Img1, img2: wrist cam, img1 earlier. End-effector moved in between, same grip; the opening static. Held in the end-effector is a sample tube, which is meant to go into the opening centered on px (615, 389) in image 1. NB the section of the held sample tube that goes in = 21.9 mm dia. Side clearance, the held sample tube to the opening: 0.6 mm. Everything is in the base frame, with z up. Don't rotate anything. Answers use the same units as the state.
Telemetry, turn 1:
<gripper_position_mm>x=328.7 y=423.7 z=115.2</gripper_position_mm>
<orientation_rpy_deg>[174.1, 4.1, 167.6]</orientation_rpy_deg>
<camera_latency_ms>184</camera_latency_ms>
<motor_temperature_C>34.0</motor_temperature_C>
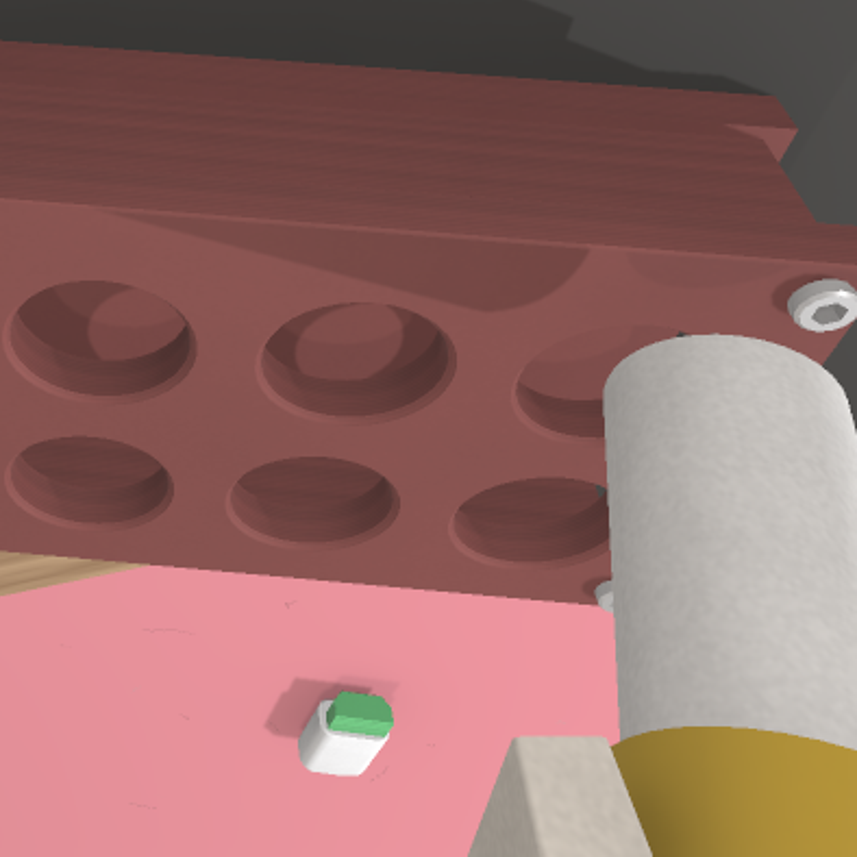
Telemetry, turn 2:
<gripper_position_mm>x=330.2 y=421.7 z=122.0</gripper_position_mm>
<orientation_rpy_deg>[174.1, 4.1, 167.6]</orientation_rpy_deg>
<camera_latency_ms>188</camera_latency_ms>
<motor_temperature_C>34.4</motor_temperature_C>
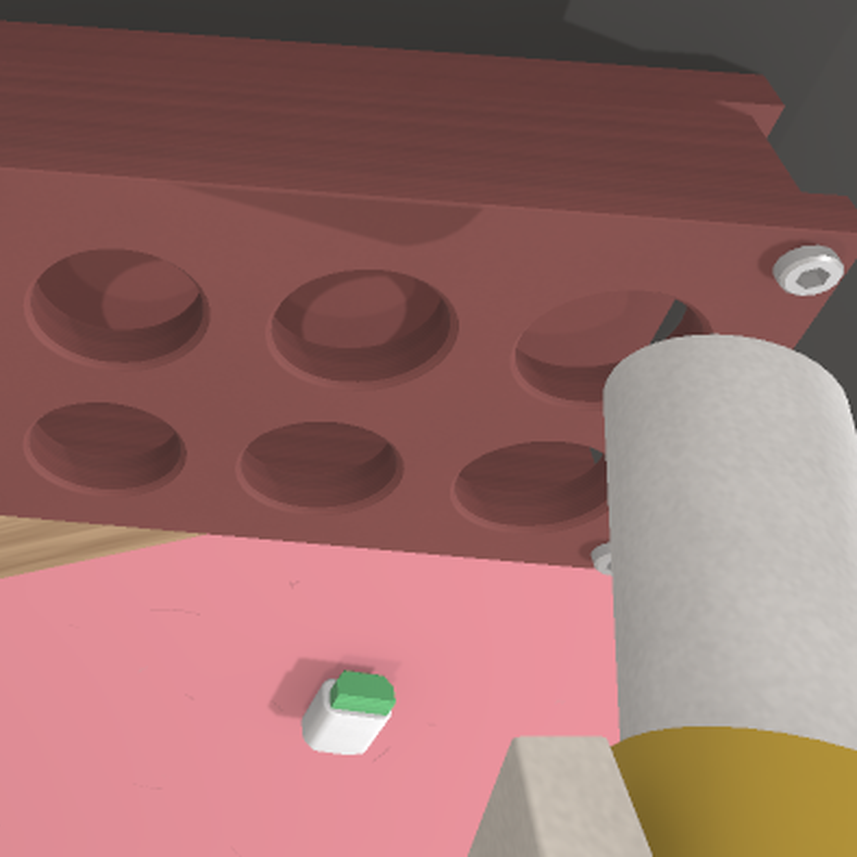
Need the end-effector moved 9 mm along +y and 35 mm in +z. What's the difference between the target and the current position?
x=0.0 y=9.0 z=35.0

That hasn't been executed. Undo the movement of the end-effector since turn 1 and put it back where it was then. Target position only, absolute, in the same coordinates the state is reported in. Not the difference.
x=328.7 y=423.7 z=115.2
